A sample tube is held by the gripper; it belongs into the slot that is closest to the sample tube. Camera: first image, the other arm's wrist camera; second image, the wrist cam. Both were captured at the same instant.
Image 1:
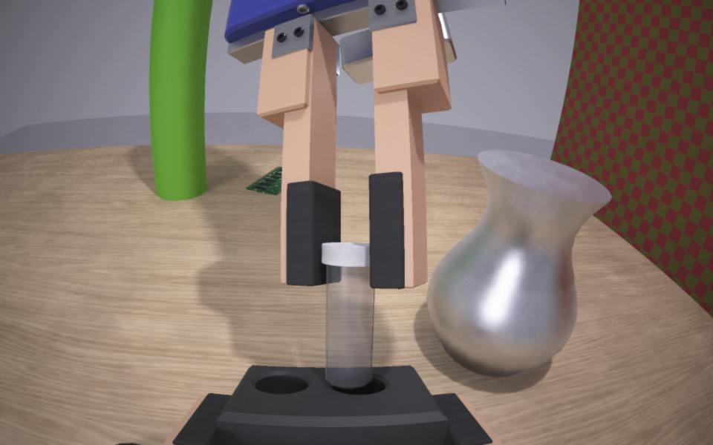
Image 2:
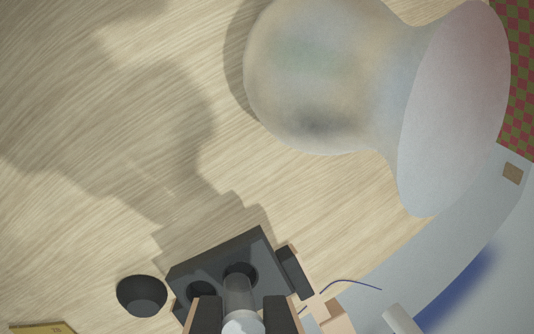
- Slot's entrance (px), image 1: (358, 382)
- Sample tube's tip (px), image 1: (348, 379)
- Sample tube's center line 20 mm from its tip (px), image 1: (349, 328)
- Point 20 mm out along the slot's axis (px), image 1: (359, 331)
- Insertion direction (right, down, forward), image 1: [-0.01, 1.00, -0.04]
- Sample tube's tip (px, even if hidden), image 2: (236, 283)
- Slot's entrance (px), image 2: (240, 276)
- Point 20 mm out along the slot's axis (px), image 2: (242, 292)
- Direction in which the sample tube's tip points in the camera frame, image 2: [-0.16, -0.08, 0.98]
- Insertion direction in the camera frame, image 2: [-0.13, -0.03, 0.99]
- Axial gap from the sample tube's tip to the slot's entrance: 2 mm
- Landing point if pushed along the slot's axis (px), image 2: (236, 282)
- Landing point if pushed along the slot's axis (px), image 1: (348, 384)

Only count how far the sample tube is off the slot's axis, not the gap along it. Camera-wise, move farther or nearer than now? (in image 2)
Nearer

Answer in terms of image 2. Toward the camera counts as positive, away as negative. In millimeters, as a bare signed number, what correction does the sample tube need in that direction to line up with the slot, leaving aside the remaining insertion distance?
3

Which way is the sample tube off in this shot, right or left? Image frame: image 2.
It's off to the left.

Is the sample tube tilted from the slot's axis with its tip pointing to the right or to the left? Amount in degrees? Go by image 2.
2 degrees left

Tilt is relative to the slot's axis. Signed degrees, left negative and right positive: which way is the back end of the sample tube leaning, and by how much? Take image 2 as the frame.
+2°

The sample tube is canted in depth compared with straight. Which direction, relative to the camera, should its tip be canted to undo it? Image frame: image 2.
Away from the camera

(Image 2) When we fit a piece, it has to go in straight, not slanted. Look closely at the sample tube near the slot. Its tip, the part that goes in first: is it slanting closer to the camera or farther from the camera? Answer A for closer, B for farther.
A
